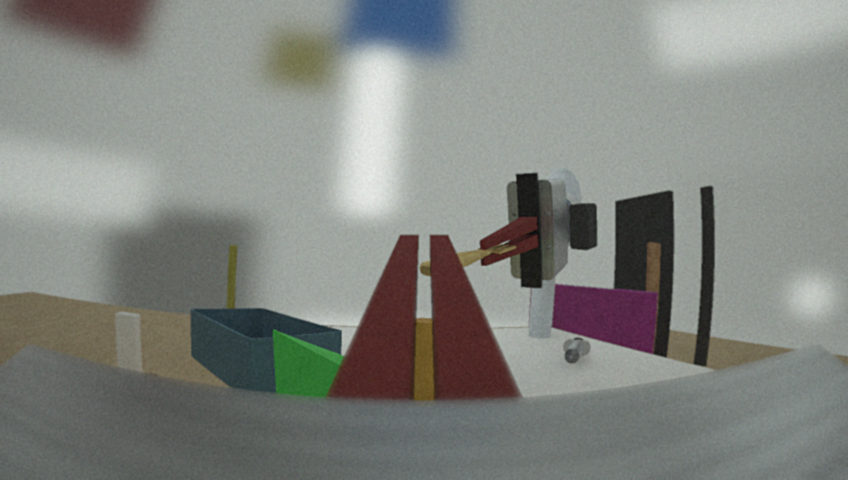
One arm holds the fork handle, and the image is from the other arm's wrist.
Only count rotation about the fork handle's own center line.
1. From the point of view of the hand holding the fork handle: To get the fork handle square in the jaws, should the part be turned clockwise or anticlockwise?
clockwise
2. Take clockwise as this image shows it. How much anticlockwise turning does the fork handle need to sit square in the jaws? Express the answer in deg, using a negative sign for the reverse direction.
7
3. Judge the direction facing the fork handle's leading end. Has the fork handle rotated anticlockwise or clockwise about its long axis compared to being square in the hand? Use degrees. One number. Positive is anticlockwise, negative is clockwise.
-7
